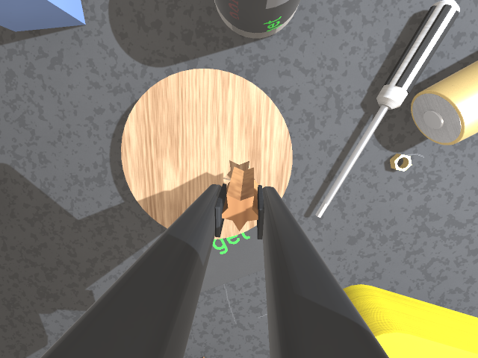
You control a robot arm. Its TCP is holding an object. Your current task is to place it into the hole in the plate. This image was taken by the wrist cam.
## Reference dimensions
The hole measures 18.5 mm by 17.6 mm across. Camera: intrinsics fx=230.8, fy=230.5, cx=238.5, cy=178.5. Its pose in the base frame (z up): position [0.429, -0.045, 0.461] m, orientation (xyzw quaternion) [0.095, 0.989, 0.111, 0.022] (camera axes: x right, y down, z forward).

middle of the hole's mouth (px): [239, 174]
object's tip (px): [243, 179]
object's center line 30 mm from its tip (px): [240, 208]
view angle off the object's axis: 21°
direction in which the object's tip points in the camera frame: [0.06, -0.35, 0.94]
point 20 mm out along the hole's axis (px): [238, 182]
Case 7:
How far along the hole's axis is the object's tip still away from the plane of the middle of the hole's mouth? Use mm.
Hard to tell from nearly end-on: about 15 to 29 mm. A side view would help.
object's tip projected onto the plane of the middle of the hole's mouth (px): [243, 172]
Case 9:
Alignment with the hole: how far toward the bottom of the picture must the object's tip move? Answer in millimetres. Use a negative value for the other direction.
1.1
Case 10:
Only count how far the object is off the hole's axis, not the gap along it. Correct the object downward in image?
Yes
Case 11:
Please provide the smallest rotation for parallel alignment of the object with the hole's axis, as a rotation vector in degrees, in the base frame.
[7, -3, 0]
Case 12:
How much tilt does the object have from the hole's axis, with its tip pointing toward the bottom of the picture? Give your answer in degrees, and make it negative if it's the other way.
-7
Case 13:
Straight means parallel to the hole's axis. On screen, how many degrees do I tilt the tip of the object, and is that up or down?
7°, down
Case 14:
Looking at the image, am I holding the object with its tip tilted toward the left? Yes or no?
No
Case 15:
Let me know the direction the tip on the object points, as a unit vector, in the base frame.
[-0.06, -0.12, -0.99]
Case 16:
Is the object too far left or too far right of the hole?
right
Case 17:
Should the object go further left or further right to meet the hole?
left
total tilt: 8°
